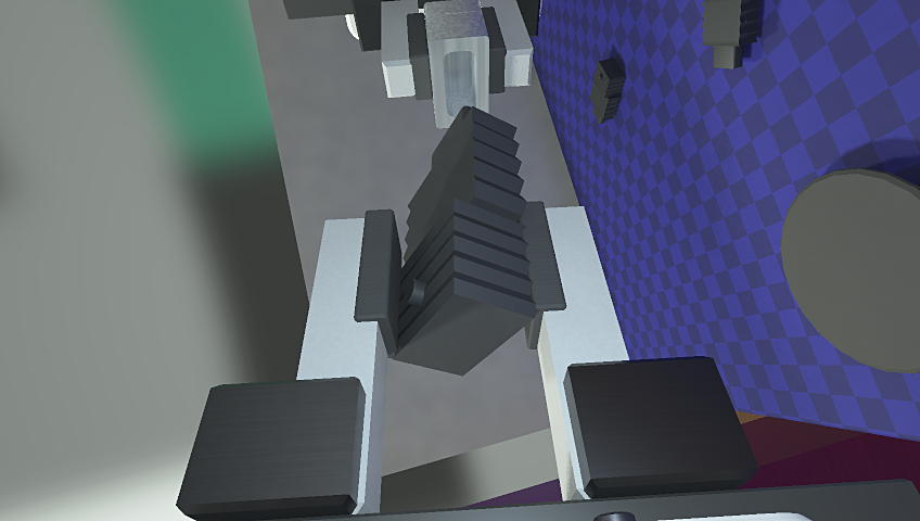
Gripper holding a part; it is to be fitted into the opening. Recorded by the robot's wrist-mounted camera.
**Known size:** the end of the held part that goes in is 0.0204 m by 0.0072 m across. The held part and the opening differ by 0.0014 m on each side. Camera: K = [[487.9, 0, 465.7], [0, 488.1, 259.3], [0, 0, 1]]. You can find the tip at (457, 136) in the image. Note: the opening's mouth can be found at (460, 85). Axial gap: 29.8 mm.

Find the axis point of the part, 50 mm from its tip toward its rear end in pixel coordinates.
(458, 283)
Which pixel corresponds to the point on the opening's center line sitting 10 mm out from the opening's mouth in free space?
(464, 104)
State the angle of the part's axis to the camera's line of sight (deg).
36.9°
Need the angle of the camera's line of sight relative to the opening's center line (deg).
33.3°
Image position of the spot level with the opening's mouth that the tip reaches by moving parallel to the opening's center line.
(448, 75)
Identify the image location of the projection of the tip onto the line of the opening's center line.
(471, 146)
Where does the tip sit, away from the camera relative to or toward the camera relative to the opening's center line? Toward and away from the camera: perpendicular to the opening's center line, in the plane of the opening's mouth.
toward
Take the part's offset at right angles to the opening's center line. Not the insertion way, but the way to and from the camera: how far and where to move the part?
4.4 mm farther from the camera
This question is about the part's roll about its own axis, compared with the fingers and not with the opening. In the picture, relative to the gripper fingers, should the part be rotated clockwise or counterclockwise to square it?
It should be rotated counterclockwise.
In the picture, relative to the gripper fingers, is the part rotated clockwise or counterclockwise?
It's rotated clockwise.
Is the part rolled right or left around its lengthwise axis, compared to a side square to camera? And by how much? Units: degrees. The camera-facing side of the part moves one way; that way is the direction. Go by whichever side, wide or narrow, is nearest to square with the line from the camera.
right, 28.9°
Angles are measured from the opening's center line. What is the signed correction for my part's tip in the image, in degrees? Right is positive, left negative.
-5.1°
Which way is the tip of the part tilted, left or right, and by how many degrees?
Right, 5.1 degrees
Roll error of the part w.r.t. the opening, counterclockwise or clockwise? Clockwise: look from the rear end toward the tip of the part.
clockwise
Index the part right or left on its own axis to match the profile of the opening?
left
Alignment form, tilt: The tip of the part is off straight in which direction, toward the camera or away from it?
The tip is off straight by 2.1° away from the camera.
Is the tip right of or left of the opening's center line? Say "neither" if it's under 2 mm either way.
left
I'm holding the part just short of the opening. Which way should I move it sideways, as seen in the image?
Right.
